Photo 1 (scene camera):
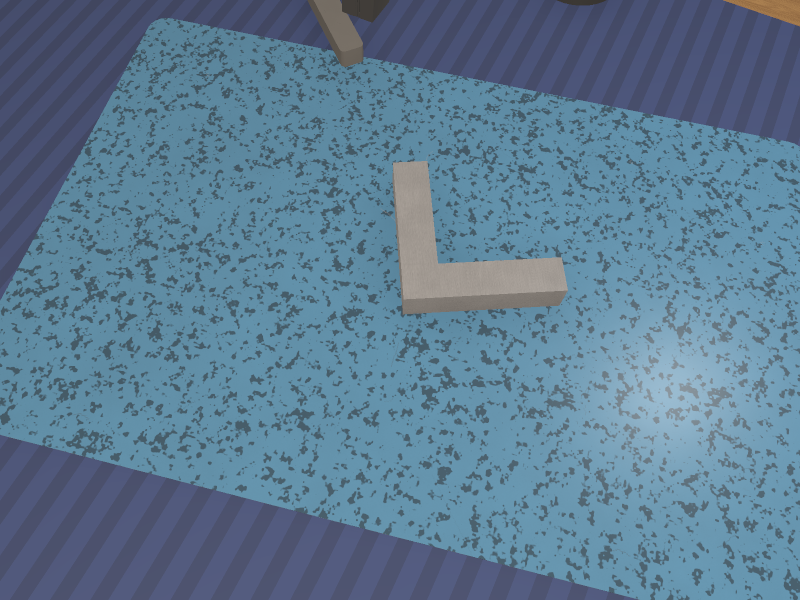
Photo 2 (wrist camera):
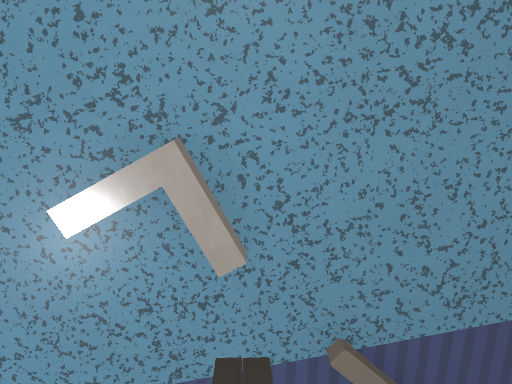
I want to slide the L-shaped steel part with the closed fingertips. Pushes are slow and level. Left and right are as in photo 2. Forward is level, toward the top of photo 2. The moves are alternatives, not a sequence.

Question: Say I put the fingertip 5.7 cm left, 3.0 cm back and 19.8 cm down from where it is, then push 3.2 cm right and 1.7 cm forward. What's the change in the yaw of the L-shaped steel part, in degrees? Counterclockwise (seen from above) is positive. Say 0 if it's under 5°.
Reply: 20

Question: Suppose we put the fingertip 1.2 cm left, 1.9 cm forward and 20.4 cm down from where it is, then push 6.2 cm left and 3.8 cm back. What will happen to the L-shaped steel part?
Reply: It slides, and turns clockwise by about 35° (seen from above).

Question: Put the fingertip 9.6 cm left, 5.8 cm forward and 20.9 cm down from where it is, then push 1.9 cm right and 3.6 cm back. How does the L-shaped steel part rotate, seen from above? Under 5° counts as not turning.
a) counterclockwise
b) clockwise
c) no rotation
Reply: c
